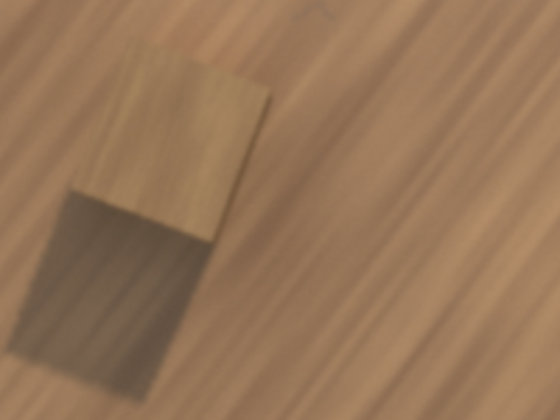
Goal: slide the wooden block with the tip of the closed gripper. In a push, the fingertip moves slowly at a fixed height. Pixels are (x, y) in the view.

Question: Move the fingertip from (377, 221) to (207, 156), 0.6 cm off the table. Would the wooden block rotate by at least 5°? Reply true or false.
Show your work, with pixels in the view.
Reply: In the view, it goes mostly left.
The center of mass is at (174, 142).
The push's line passes through the center of mass.
Pushing left, through the center of mass, slides it with almost no turn.
Answer: false
